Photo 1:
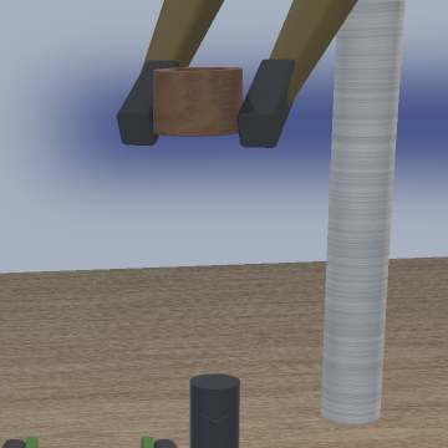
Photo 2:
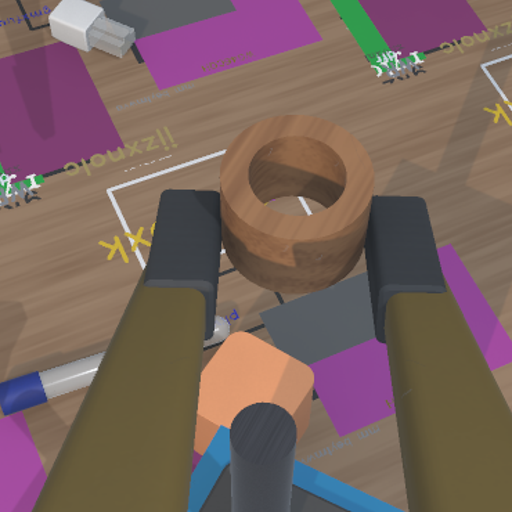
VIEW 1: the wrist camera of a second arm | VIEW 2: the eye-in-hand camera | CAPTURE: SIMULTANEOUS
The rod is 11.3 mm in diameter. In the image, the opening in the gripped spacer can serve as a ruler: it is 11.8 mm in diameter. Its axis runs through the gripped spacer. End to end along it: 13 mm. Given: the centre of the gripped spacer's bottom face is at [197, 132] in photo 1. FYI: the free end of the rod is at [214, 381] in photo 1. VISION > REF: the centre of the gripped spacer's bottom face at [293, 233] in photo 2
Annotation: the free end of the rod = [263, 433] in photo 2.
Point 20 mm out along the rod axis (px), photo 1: [215, 295]
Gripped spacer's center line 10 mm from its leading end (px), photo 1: [197, 83]
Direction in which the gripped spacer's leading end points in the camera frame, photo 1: [0.03, 0.96, 0.29]
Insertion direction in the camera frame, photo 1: [0.03, 0.96, 0.29]
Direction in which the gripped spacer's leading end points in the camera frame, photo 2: [-0.11, 0.53, 0.84]
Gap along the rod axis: 55.8 mm
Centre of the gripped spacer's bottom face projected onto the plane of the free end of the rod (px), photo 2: [282, 412]
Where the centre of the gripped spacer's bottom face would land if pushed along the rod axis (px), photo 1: [196, 385]
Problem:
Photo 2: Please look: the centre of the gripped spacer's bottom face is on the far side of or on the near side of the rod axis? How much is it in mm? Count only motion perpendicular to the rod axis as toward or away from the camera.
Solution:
Far side, 3.9 mm
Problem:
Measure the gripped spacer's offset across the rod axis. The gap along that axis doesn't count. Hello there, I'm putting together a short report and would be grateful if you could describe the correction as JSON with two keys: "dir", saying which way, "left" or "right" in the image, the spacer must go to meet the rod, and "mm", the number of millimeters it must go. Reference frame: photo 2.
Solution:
{"dir": "left", "mm": 3.0}
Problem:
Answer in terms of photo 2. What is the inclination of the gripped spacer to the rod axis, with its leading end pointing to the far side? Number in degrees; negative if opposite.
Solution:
0
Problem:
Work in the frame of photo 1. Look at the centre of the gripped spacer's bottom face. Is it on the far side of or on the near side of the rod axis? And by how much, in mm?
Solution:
Near side, 2.8 mm
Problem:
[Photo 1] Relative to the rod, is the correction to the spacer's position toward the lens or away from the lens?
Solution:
Away from the lens
